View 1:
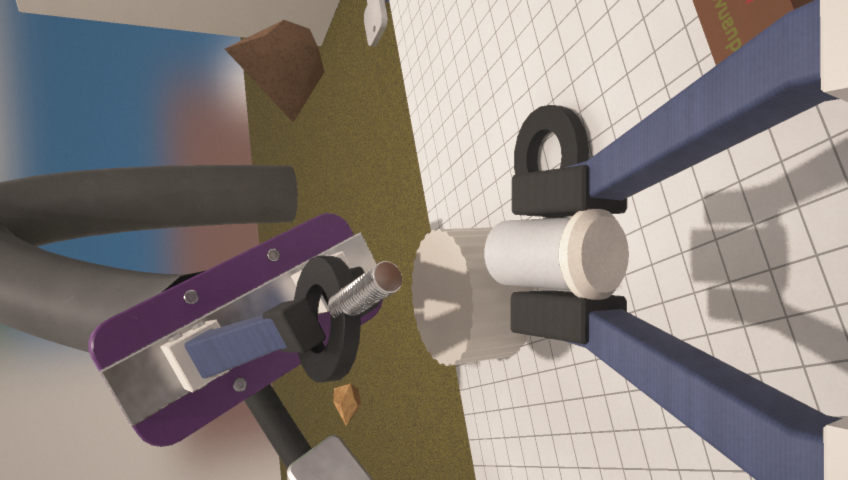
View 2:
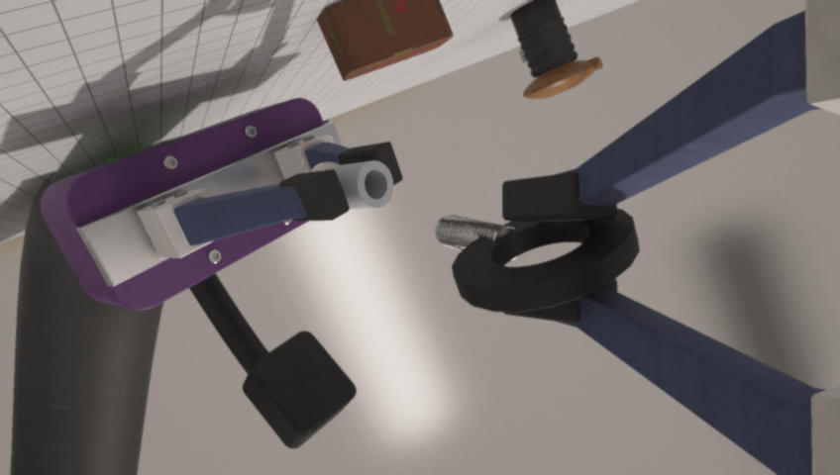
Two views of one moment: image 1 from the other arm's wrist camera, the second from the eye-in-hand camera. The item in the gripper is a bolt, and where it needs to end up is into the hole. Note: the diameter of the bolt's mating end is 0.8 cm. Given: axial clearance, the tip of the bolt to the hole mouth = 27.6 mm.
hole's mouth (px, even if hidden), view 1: [508, 252]
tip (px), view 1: [388, 276]
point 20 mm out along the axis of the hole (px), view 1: [448, 251]
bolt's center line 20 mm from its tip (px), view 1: [351, 300]
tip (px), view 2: [448, 230]
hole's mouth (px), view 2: [376, 184]
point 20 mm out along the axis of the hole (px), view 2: [427, 179]
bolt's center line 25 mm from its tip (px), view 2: [505, 244]
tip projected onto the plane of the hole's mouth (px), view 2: [375, 230]
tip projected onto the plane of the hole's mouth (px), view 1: [464, 283]
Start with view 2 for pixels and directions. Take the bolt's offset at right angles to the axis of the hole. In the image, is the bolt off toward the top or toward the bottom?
Bottom
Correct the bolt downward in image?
No
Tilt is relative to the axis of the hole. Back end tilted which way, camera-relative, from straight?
Toward the camera.
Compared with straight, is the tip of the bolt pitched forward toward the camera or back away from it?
The tip is pitched back away from the camera.
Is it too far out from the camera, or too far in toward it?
Too far in toward the camera, 1 mm.
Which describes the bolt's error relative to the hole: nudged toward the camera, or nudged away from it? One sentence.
It's nudged toward the camera.
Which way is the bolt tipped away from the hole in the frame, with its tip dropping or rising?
rising
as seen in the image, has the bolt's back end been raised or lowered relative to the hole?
it's been lowered.
